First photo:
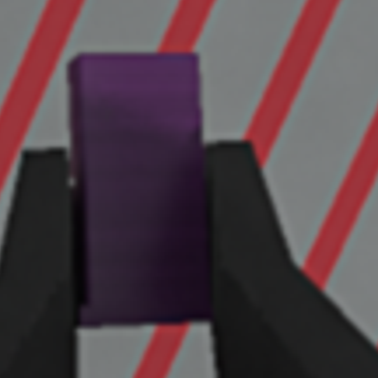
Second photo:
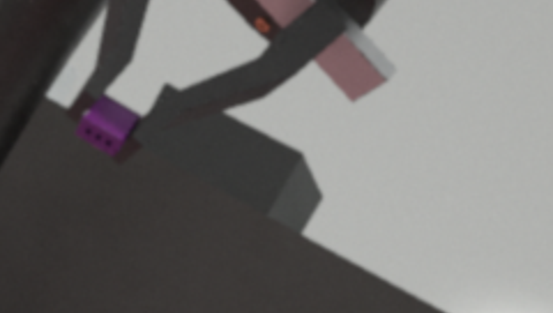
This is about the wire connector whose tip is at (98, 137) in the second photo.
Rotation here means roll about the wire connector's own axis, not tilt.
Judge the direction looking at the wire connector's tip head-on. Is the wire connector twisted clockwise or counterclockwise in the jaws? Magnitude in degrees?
counterclockwise, 14.8 deg
